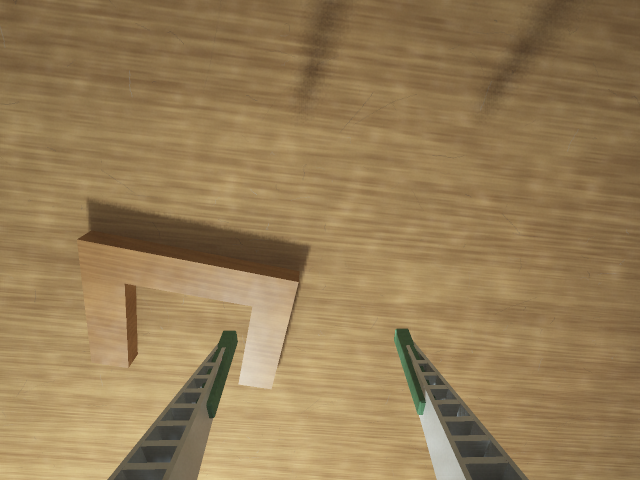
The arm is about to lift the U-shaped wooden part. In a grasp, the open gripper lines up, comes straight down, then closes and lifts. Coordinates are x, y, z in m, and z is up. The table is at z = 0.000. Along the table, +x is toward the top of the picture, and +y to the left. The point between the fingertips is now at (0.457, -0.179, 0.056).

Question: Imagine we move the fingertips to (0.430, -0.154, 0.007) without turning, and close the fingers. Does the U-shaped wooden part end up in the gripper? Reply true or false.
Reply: true

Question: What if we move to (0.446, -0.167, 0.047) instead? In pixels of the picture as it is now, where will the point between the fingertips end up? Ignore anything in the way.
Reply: (292, 338)

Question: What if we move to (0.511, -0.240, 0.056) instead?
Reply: (481, 221)

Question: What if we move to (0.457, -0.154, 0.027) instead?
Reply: (270, 295)
